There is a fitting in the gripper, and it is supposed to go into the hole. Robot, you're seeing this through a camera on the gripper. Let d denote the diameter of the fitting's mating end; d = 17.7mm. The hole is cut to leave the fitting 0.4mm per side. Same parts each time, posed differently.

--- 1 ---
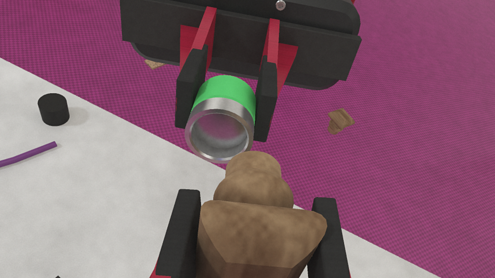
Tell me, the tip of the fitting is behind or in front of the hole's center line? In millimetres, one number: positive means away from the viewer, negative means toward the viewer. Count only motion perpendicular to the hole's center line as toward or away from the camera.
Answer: 5.7
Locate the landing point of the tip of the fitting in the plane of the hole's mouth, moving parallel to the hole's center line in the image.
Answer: x=254, y=156

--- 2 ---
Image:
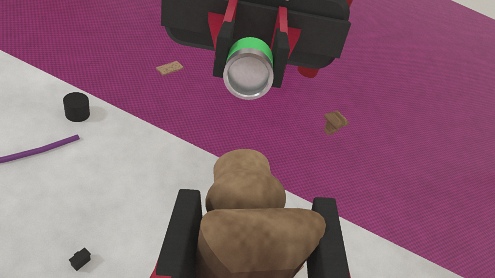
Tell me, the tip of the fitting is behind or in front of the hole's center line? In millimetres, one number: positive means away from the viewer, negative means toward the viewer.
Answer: 5.7
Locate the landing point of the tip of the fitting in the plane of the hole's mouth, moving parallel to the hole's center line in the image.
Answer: x=248, y=89
